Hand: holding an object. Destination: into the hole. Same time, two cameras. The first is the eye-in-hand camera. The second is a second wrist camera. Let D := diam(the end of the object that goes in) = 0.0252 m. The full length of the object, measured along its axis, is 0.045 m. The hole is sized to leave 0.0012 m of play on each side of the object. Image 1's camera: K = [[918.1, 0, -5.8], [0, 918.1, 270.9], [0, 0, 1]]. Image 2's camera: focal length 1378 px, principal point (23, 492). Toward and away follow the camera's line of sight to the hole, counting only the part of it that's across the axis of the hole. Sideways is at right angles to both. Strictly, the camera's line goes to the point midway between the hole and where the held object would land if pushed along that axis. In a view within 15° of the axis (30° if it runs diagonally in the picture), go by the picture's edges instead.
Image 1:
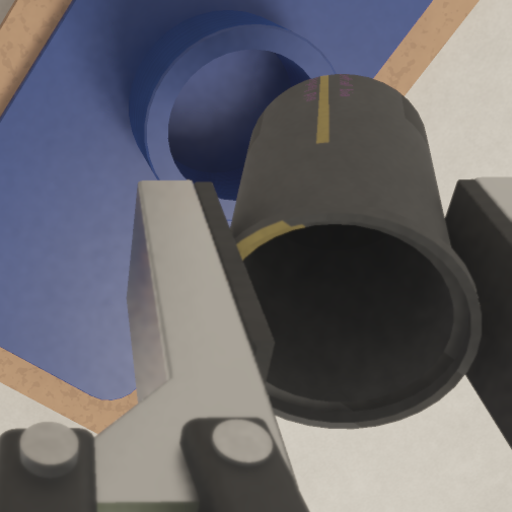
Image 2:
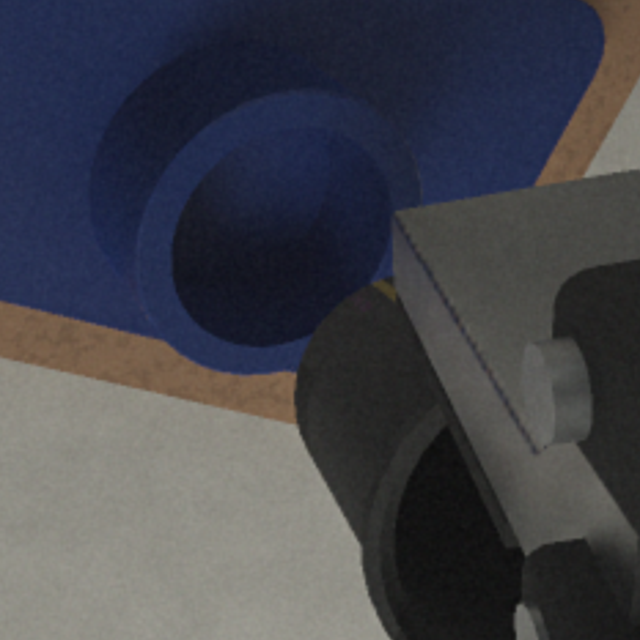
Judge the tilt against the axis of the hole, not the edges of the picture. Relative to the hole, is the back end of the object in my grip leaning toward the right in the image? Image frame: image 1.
No

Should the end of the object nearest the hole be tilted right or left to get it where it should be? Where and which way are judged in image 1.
left

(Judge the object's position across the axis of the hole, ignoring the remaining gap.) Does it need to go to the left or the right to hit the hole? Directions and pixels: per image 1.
left

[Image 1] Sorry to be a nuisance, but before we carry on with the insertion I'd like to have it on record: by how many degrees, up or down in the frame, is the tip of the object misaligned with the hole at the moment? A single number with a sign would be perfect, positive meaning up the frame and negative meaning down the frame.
+11°

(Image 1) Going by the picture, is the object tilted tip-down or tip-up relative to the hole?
tip-up

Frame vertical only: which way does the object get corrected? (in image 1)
Toward the bottom
